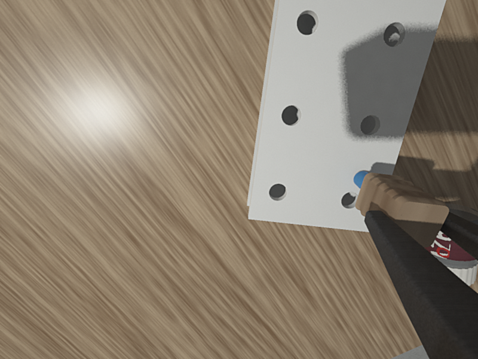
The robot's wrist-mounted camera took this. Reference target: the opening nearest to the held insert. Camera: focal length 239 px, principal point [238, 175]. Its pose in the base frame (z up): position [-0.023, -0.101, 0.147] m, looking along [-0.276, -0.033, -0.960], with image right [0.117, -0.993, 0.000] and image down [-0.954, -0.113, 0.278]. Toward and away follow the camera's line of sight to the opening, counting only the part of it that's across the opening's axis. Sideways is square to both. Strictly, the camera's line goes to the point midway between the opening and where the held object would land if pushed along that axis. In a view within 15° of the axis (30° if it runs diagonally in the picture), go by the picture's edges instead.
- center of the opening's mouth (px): [350, 200]
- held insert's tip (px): [361, 178]
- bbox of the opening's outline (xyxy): [341, 192, 359, 208]
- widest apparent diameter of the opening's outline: 19 px
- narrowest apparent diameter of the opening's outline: 16 px
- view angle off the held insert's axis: 33°
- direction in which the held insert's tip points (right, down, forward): [0.03, -0.36, 0.93]
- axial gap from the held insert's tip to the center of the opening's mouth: 1.0 mm
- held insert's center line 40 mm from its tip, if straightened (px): [417, 211]
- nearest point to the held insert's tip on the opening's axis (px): [351, 201]
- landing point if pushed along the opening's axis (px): [360, 177]

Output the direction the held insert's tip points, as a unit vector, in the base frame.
[0.09, -0.02, -1.00]

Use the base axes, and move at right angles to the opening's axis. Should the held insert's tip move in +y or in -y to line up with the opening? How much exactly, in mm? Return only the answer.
+y, 2.0 mm

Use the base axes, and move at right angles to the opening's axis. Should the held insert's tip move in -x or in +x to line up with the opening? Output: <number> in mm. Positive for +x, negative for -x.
-12.9

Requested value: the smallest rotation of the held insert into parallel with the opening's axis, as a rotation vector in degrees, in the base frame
[1, 5, 0]

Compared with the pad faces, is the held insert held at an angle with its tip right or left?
right
